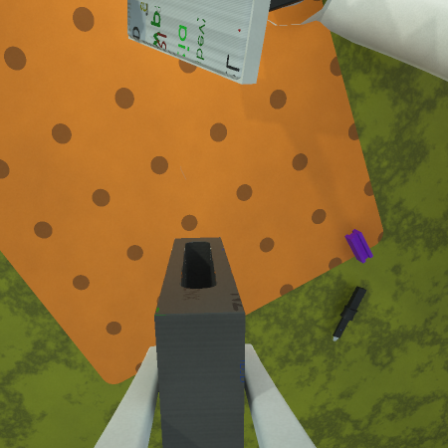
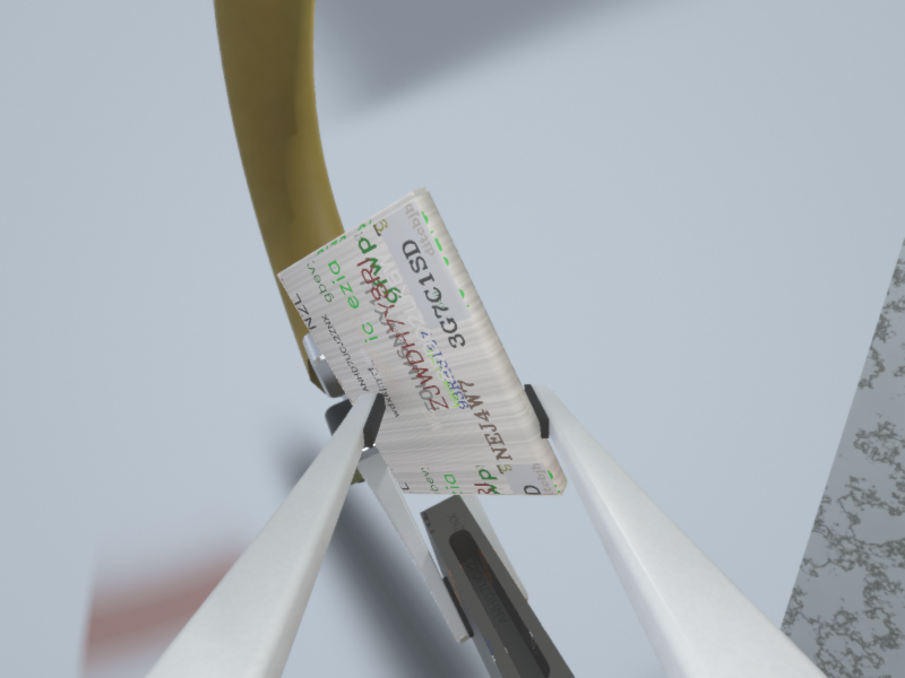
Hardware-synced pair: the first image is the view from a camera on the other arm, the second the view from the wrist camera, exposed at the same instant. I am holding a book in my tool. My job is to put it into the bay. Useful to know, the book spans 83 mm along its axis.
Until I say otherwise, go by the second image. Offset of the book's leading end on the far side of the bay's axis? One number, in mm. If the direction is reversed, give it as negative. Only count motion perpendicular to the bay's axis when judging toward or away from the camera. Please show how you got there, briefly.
The second image: leading end at [476, 489], bay at [492, 595]
The first image: leading end at [182, 57], bay at [198, 259]
Let g be the gap along the axis, d the offset away from the second image's camera, and s the offset to the right in the second image
s ≈ 4.0 mm
In the second image it looks 28.1 mm out along the axis: 0.5 g + 0.86 d - 0.02 s = 28.1
In the first image it looks 60.2 mm out along the axis: 0.97 g - 0.22 d + 0.06 s = 60.2
Solving: g = 61.2 mm, d = -2.8 mm
Final answer: -2.8
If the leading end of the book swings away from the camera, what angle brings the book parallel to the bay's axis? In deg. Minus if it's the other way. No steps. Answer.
18
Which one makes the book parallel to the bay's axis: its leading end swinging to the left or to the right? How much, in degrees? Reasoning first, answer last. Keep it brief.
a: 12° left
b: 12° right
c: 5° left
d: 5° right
Leading end at [476, 489]
50 mm back along its center line: [399, 346]
If it were straight, that would be at [441, 354]
The difference has a component of 40.0 px to the left
At about 3.8 px/mm, that's 40.0 / 3.8 = 10.5 mm
Its rear end leans asin(10.5 / 50) = 12° that way, so its leading end points to the right
Final answer: a
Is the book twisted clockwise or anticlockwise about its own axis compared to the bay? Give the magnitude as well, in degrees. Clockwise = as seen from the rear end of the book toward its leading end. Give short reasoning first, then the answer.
Across its leading end, its midline runs from [472, 494] to [480, 484]
Matched to the bay, that would run from [469, 493] to [483, 485]
So it's rolled about 35° anticlockwise
Final answer: anticlockwise, 35°
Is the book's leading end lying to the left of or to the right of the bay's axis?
right
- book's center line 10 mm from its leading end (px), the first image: [185, 17]
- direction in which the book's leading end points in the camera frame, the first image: [-0.10, 0.77, 0.63]
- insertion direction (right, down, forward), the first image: [0.02, 0.95, 0.32]
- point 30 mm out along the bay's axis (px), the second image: [478, 546]
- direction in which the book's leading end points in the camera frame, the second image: [0.44, 0.87, 0.22]
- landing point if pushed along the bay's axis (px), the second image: [504, 600]
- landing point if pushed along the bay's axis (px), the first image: [189, 257]
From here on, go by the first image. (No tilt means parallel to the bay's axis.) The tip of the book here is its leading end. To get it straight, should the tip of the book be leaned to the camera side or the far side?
Lean it 21° to the camera side.
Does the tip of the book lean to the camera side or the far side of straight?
It leans to the far side, by 21°.
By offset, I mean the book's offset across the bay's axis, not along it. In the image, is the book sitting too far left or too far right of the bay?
Left
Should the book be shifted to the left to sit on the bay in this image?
No
